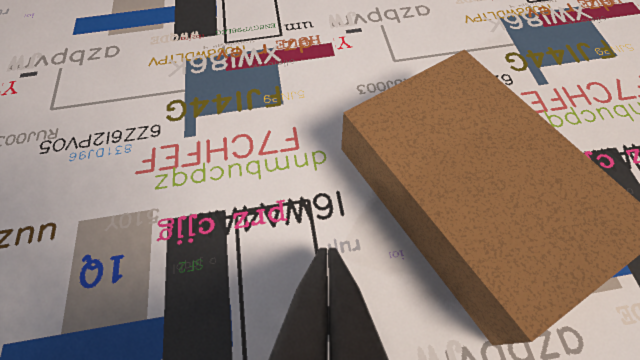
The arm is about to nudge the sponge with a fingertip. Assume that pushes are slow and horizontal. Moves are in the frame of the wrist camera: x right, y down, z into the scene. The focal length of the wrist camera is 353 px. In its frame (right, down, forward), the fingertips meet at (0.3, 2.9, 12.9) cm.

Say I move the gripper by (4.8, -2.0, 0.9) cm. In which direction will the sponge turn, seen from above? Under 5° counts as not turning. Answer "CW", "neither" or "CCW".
neither
